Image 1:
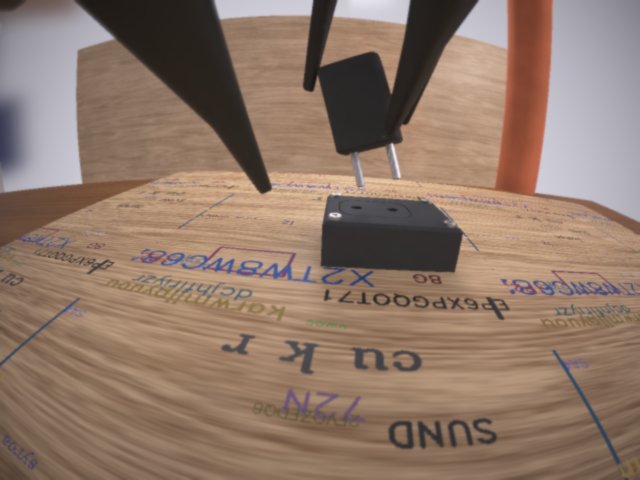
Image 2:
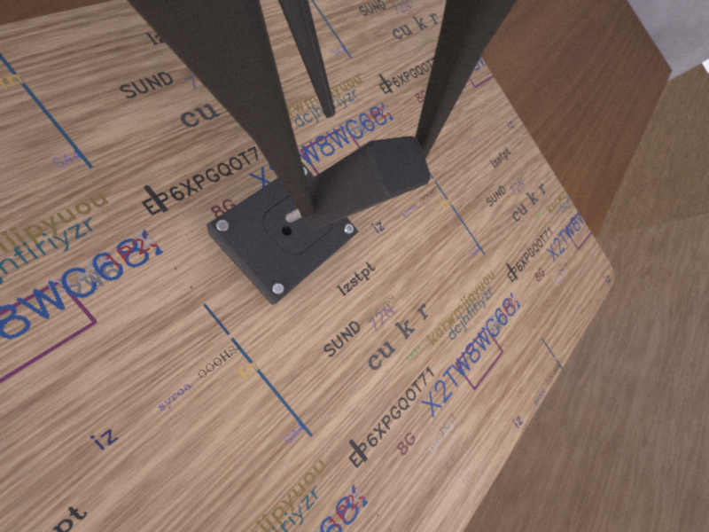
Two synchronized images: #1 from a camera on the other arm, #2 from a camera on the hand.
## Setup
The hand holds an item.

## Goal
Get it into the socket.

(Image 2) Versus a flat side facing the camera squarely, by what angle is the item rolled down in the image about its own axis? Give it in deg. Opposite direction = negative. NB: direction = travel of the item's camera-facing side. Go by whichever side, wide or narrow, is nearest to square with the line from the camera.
-7
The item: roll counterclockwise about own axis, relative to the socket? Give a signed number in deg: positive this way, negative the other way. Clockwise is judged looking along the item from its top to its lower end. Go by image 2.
-15
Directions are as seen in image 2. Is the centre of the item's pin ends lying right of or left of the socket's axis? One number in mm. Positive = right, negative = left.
-1
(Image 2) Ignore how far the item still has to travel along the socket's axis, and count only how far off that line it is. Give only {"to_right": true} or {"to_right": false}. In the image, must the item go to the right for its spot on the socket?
{"to_right": true}
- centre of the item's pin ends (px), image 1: (379,183)
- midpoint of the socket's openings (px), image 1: (374,208)
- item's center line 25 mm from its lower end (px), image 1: (368,135)
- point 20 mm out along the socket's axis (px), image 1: (377,170)
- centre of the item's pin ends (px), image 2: (303,213)
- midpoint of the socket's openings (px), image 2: (299,220)
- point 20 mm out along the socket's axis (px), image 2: (308,209)
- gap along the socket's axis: 14 mm
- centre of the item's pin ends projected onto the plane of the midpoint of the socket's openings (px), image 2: (298,221)
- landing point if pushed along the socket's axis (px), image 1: (376,208)
